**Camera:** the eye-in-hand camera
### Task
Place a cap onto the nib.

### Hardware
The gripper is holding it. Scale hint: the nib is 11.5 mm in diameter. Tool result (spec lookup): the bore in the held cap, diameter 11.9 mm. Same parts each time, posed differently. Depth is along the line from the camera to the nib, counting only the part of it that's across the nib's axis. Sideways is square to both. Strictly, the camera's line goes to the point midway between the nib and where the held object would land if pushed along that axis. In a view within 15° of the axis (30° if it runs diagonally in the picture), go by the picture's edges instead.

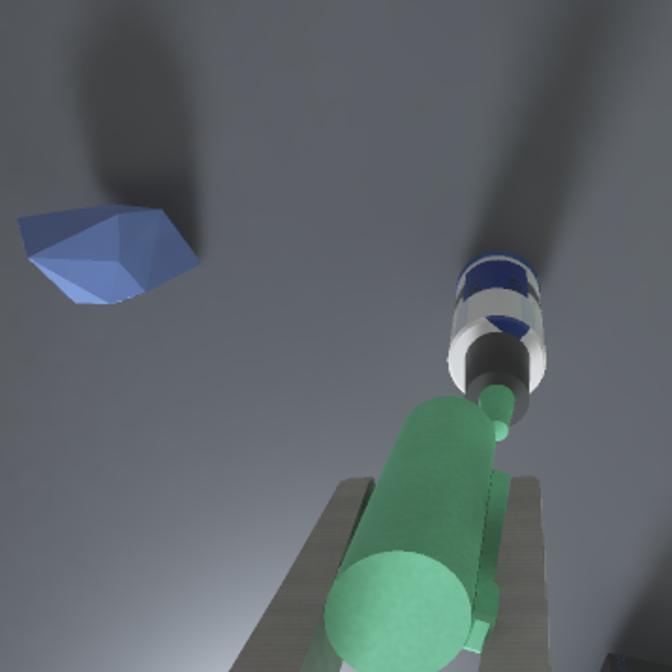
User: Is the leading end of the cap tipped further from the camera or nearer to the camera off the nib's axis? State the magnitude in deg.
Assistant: 7° further
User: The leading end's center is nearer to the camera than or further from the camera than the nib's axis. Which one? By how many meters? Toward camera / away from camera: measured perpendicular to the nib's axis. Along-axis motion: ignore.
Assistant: 0.0013 m further
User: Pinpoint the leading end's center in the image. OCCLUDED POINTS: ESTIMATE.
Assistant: (448, 440)

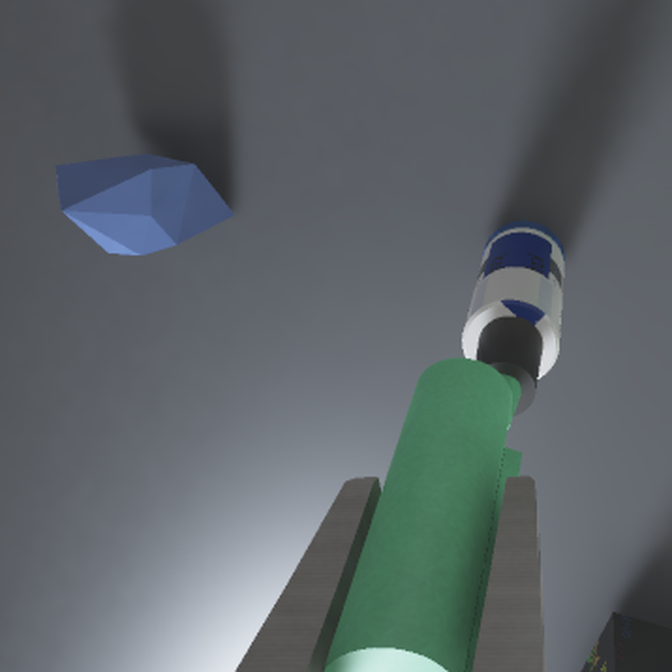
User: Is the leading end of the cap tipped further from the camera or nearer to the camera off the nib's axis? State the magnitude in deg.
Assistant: 7° nearer
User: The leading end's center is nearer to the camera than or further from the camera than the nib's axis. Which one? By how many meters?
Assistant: 0.0058 m nearer
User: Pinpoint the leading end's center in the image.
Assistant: (464, 395)

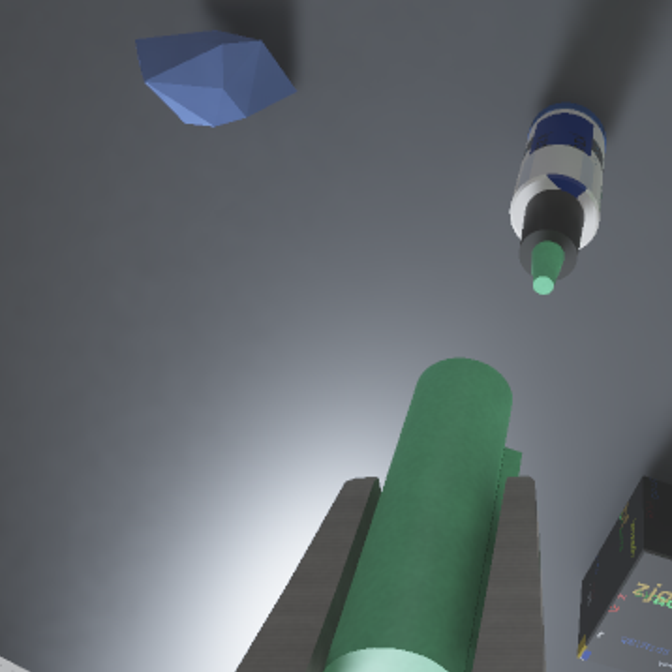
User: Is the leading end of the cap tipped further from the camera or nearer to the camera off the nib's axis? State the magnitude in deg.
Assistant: 1° nearer
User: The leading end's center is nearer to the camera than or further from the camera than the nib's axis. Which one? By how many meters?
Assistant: 0.0057 m further
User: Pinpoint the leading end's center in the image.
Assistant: (464, 395)

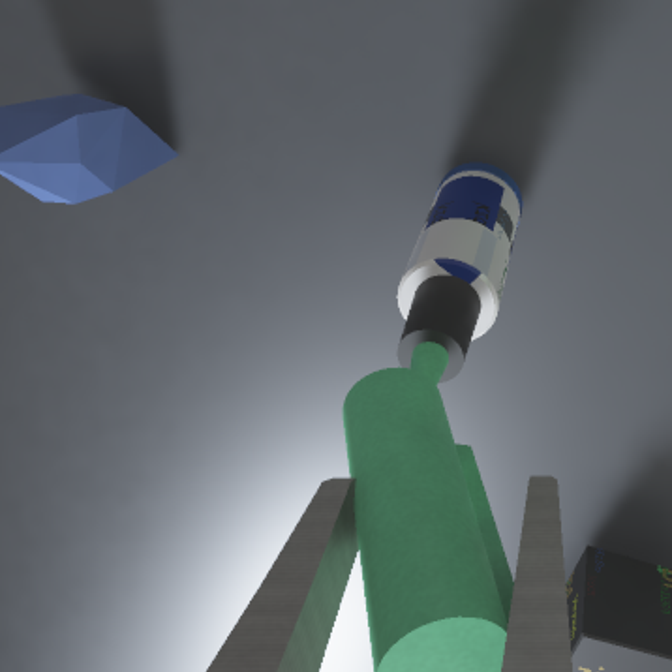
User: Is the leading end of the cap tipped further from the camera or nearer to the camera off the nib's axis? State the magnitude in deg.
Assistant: 11° further
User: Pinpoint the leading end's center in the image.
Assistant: (392, 408)

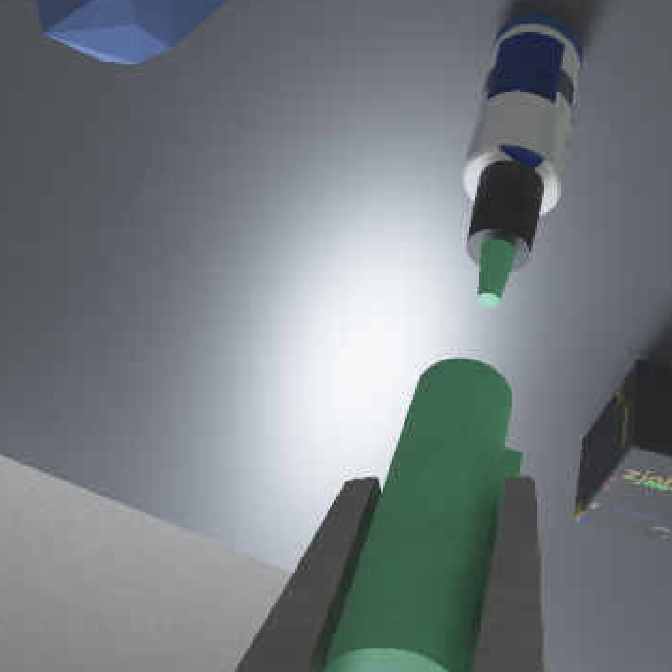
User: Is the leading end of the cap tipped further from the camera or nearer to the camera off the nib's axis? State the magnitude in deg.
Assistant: 17° further
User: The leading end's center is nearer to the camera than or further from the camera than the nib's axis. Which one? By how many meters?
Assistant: 0.0024 m further
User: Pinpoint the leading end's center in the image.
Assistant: (464, 395)

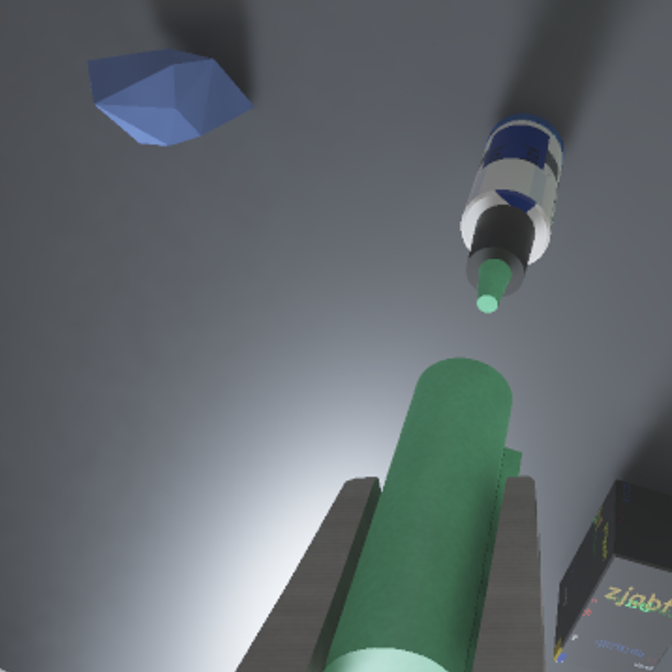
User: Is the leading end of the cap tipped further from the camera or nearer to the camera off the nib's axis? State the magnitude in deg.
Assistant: 0°
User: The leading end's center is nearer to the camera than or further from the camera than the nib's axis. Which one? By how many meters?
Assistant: 0.0000 m
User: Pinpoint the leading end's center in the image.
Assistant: (464, 395)
